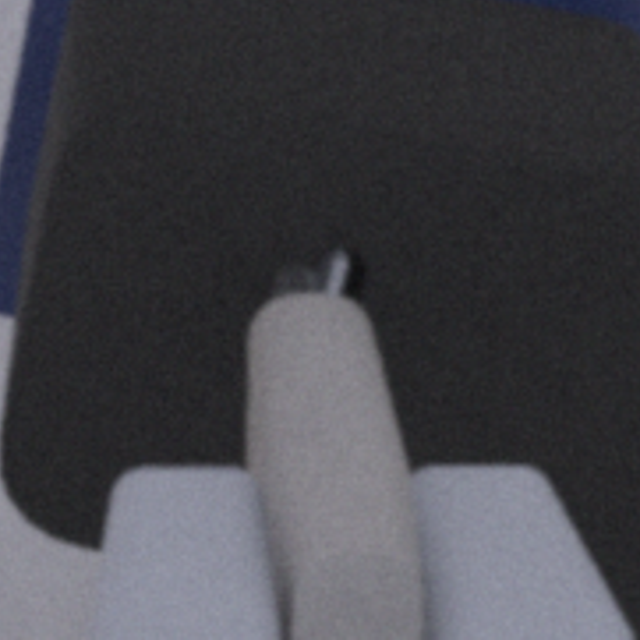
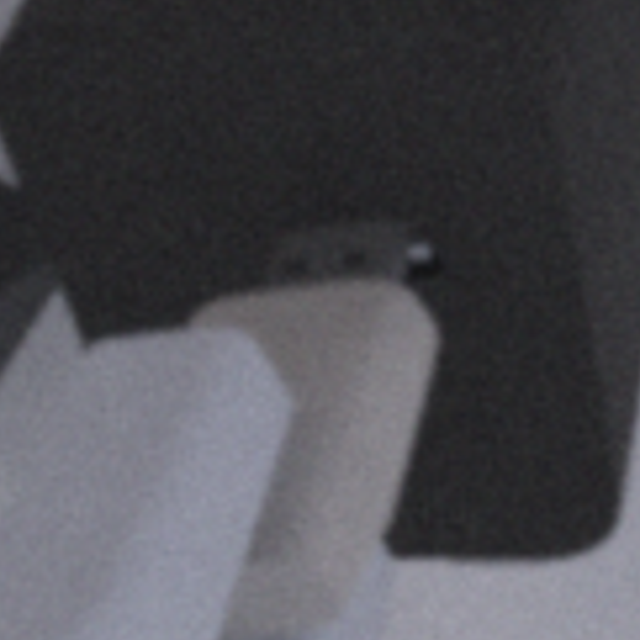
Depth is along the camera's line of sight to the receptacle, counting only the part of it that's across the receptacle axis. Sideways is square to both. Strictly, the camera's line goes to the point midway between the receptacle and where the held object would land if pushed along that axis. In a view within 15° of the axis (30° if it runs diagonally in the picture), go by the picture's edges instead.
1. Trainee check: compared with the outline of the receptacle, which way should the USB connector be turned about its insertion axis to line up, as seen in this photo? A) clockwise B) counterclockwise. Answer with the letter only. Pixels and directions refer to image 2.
A

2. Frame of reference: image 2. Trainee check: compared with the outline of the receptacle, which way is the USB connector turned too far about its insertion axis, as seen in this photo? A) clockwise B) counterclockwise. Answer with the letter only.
B

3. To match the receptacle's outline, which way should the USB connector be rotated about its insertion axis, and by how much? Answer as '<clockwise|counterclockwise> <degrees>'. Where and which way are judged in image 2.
clockwise 11.5

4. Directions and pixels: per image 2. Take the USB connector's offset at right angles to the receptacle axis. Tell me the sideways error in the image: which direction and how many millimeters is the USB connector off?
Left, 1.7 mm

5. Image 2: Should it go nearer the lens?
No

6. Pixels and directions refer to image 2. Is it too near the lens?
Yes

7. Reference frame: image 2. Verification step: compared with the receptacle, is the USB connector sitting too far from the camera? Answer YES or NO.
NO
